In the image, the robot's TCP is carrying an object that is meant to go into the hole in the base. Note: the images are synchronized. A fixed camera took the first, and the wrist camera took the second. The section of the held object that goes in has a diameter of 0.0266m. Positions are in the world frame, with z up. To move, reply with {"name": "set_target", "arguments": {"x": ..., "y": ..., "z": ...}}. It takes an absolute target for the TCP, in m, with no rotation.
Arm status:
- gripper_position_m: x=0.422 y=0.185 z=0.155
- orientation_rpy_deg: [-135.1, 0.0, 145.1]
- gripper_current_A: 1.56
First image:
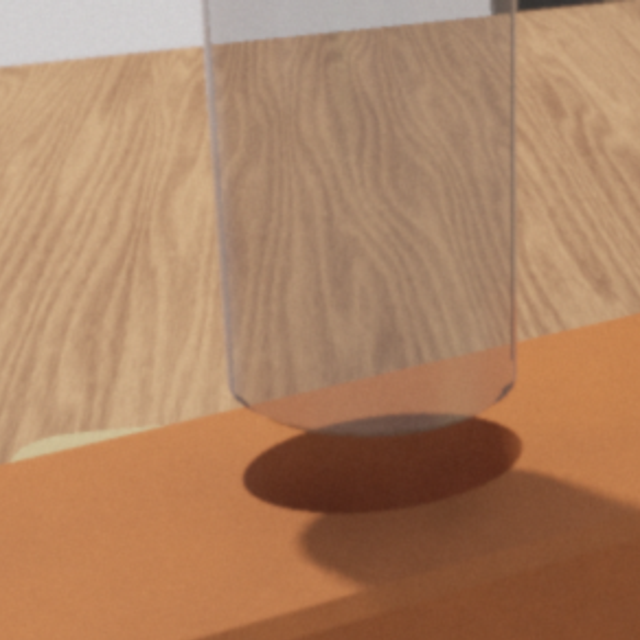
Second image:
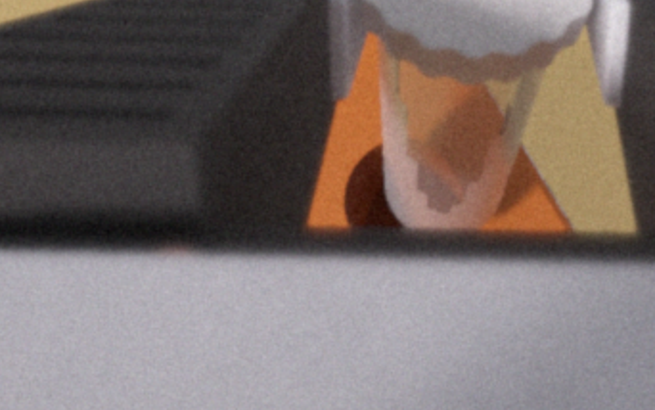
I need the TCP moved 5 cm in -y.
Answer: {"name": "set_target", "arguments": {"x": 0.422, "y": 0.135, "z": 0.155}}

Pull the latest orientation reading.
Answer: [-135.1, 0.0, 145.1]
